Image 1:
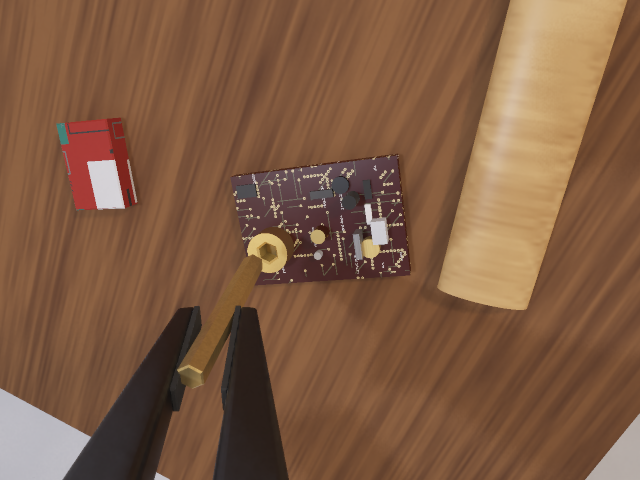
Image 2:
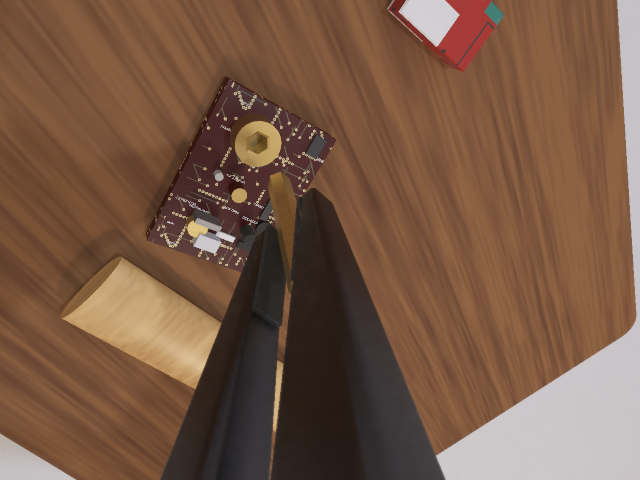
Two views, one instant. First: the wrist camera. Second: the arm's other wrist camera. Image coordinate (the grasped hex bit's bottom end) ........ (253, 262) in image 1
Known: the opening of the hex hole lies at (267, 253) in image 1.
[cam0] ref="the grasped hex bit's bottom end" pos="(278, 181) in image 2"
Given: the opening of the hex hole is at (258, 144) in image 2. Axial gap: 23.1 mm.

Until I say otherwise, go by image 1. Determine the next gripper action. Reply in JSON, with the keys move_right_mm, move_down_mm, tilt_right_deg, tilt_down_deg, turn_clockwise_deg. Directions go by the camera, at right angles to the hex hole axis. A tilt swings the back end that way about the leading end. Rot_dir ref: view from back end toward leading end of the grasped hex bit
{"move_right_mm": -3.1, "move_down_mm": 4.2, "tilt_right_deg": -6, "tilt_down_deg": -8, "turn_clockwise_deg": -10}
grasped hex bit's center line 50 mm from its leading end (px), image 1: (205, 349)
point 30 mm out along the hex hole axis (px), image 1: (238, 280)
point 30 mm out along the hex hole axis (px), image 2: (280, 175)
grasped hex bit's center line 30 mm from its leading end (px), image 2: (289, 224)
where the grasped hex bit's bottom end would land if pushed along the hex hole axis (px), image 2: (262, 157)
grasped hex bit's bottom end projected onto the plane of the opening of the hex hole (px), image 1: (274, 243)
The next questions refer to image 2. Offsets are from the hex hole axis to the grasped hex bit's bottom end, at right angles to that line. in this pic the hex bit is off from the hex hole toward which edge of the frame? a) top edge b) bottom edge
b
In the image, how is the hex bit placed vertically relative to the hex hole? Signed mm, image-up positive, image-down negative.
-5.1 mm
